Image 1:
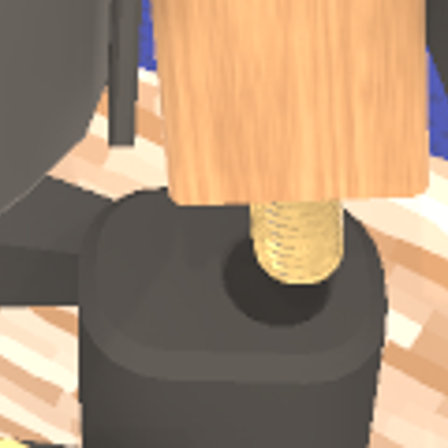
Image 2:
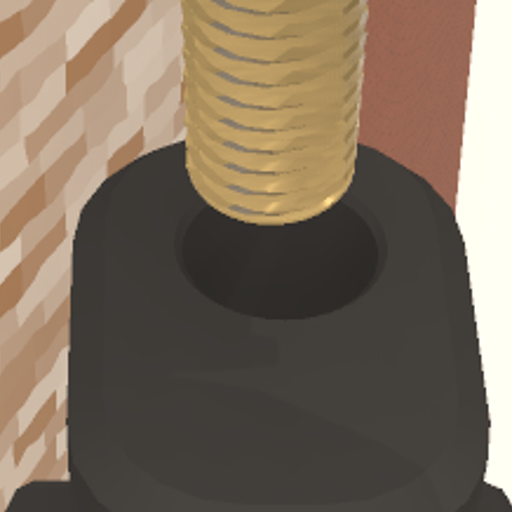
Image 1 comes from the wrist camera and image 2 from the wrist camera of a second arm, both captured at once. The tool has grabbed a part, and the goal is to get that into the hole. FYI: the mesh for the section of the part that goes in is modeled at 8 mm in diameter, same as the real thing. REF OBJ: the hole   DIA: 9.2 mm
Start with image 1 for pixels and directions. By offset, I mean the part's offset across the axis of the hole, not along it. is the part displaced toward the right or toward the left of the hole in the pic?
toward the right
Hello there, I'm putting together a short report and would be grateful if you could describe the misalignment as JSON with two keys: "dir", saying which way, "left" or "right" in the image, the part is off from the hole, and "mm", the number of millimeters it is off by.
{"dir": "right", "mm": 1.7}
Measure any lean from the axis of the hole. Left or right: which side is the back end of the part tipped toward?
Left
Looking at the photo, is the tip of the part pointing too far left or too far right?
It's pointing too far right.
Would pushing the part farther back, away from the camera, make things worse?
Yes
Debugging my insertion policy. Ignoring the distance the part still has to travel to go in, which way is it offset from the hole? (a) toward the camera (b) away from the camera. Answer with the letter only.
b
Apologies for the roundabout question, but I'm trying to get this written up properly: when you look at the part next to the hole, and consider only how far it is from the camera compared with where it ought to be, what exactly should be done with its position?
Move it closer to the camera
